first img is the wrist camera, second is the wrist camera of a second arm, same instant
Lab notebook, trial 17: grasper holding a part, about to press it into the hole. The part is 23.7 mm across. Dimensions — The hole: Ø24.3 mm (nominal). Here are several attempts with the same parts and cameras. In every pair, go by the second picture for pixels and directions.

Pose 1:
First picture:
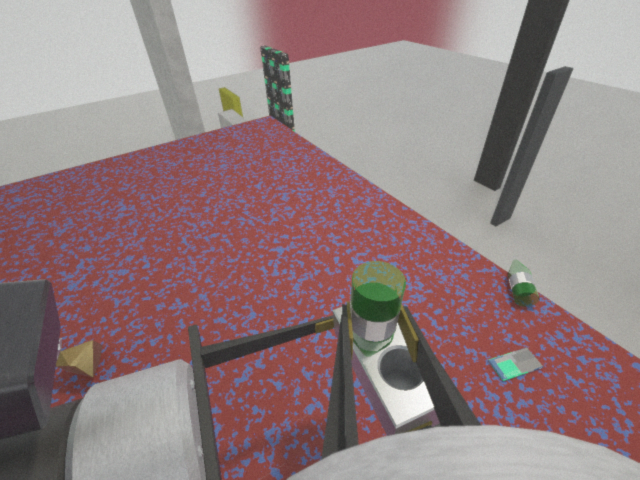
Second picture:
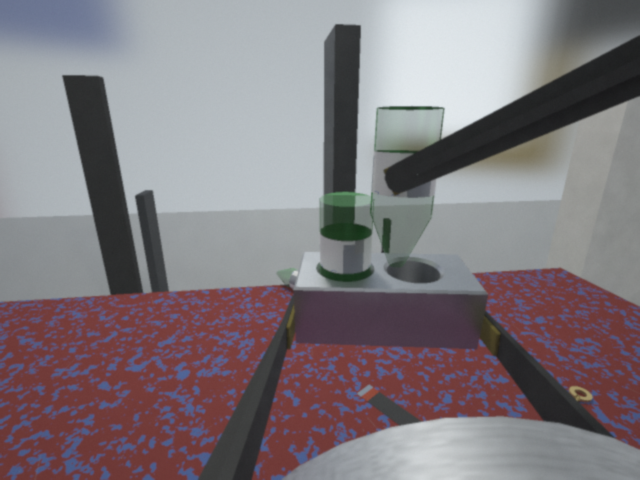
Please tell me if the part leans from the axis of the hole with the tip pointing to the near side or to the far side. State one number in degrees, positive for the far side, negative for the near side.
-4.5
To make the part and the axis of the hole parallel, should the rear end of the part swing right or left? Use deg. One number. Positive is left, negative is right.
0.2
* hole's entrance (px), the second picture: [413, 269]
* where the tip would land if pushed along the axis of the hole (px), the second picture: [394, 285]

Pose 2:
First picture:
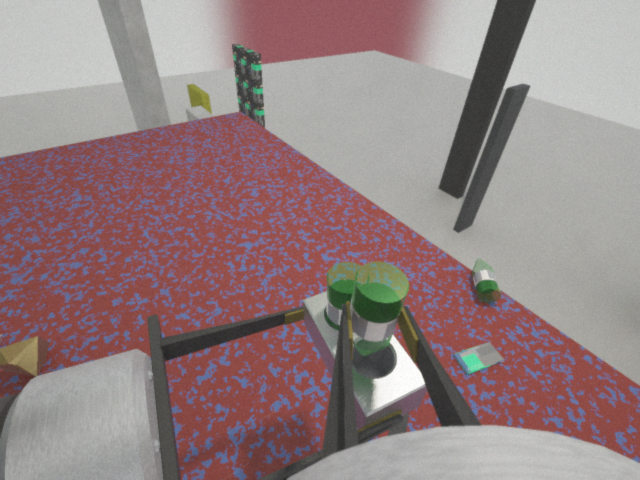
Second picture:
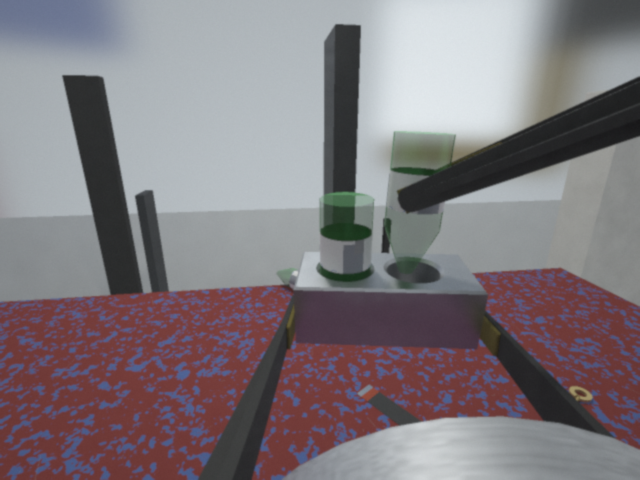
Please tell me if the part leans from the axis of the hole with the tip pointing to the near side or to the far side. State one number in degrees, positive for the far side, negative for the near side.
-2.7
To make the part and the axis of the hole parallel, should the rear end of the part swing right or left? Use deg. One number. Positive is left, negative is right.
1.9
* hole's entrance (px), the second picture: [413, 269]
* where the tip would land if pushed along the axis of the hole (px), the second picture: [405, 272]

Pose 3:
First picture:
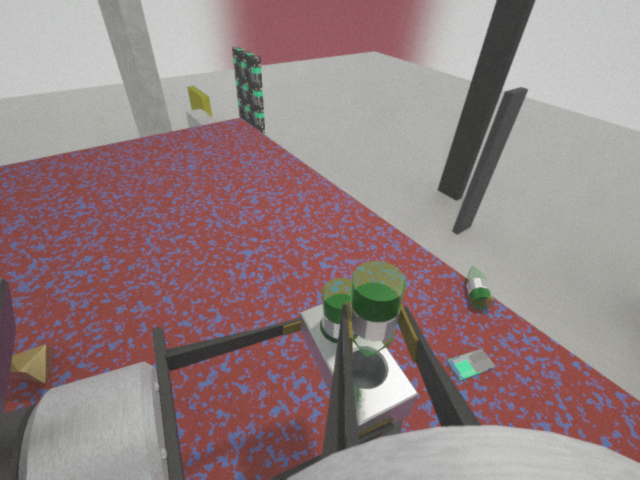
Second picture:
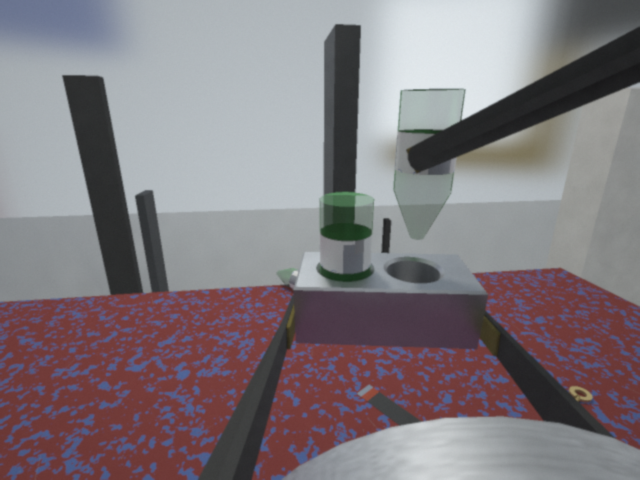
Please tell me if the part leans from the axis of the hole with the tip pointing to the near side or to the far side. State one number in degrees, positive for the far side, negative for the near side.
0.0
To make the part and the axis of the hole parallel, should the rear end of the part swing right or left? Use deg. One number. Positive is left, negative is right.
0.0
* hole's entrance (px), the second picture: [413, 269]
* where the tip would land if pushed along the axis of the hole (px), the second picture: [413, 269]

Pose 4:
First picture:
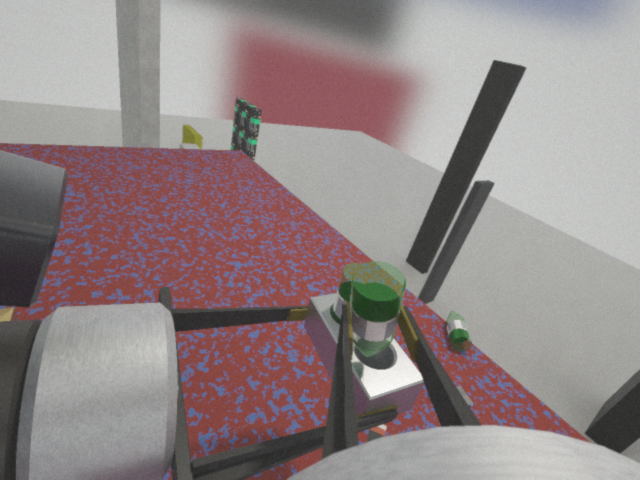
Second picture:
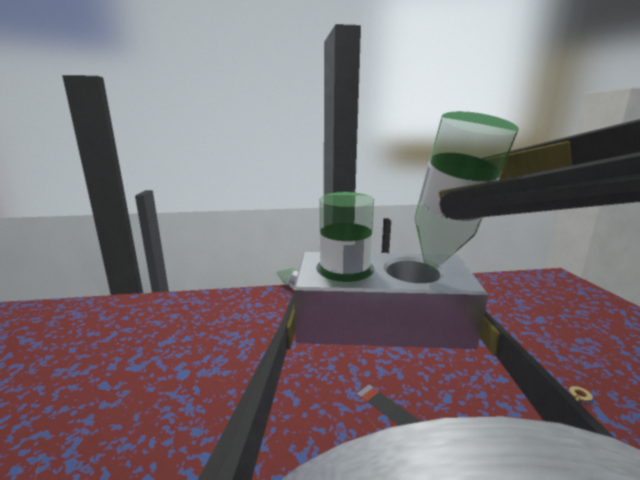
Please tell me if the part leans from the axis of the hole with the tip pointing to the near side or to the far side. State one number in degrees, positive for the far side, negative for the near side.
12.5
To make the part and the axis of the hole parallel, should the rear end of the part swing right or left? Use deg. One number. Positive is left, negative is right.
8.3
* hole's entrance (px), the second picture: [413, 269]
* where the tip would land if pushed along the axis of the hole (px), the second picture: [429, 280]

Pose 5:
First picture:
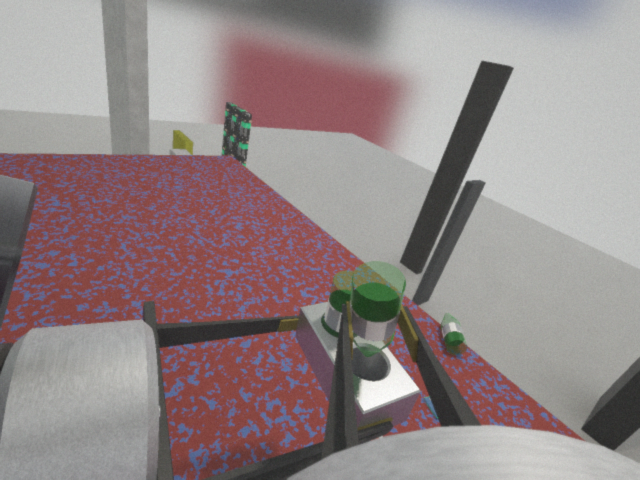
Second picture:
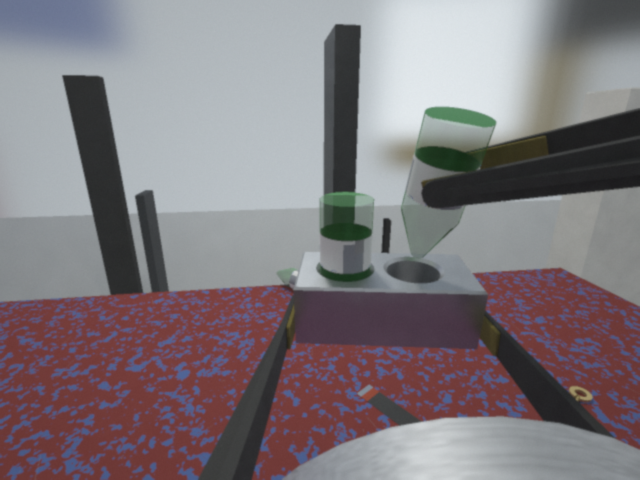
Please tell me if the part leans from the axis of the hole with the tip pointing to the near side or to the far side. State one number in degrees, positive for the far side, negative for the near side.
12.4
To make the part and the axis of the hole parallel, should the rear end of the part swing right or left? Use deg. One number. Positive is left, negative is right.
8.5
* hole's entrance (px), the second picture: [413, 269]
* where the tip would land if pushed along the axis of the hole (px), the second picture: [415, 272]
